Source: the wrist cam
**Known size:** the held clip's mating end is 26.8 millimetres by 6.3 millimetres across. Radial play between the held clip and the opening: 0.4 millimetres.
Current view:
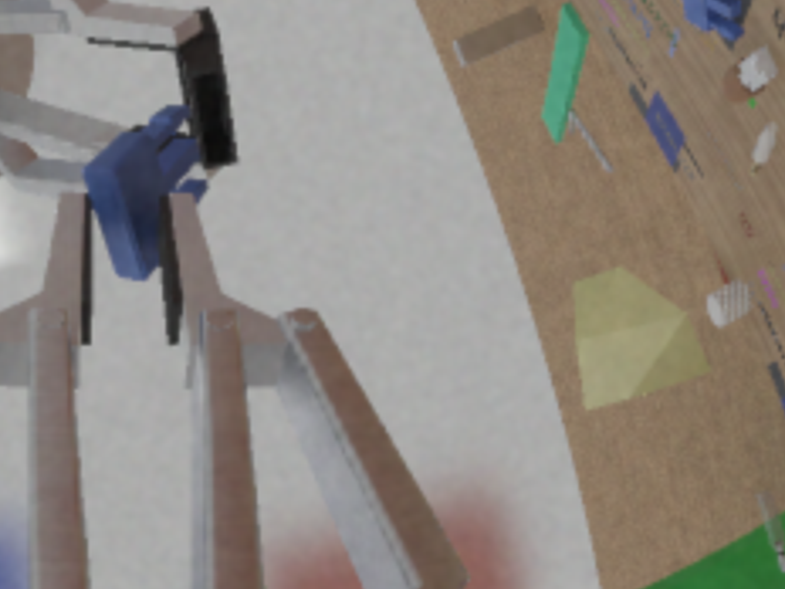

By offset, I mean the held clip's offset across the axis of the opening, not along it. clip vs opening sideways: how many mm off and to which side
8.0 mm, left
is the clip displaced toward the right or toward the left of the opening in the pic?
toward the left
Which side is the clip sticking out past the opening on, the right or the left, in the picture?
left
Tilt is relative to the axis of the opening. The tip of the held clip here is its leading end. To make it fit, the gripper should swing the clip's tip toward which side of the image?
Left
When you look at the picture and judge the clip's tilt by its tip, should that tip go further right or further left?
The tip should go further left.
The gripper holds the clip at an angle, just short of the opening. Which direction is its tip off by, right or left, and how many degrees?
Right, 34 degrees
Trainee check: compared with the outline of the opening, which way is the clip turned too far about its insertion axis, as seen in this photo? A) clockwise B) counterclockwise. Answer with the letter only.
B
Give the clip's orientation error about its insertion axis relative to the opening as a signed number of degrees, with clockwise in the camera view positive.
-5°
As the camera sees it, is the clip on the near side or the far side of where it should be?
the near side
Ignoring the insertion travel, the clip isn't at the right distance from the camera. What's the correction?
Move it farther from the camera.
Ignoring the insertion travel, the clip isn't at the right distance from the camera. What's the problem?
It's too close to the camera.
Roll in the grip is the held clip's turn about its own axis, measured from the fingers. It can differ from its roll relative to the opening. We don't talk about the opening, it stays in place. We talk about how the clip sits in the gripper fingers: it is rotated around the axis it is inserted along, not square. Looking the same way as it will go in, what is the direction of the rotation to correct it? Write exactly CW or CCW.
CW
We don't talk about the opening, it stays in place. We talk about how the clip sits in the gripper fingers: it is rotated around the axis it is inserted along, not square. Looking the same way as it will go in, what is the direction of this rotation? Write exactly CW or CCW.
CCW
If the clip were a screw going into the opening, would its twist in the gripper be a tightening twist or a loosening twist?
It would be a loosening twist of 21 degrees.
